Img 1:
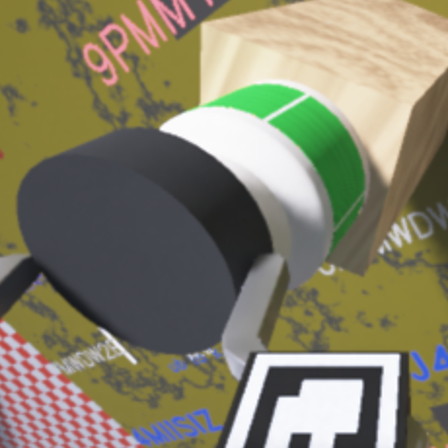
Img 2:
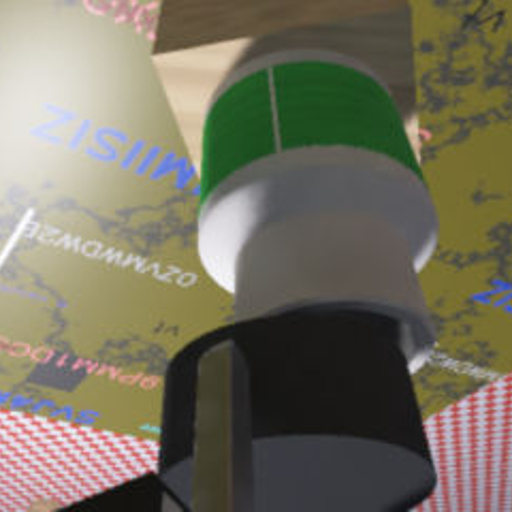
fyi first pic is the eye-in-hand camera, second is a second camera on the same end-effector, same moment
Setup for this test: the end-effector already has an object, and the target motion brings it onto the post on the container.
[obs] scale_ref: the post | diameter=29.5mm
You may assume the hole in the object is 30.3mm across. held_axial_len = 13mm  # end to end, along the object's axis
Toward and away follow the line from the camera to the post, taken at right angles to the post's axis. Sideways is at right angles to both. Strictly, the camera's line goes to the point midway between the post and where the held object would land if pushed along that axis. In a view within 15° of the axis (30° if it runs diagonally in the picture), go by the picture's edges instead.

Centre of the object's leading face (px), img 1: (179, 229)
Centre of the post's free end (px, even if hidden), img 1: (184, 254)
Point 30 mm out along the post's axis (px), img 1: (49, 366)
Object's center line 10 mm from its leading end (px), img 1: (139, 259)
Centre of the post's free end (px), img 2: (335, 353)
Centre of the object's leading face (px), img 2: (285, 377)
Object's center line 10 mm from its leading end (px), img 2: (293, 466)
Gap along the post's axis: 2.6 mm
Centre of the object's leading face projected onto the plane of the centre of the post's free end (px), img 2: (284, 357)
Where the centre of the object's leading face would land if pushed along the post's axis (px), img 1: (188, 222)

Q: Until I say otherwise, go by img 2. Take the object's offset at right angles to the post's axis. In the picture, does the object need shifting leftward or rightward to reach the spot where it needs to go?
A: It needs shifting rightward.

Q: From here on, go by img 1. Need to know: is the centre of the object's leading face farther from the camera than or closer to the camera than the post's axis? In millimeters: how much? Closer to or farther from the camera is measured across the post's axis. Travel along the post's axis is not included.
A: 6.5 mm closer
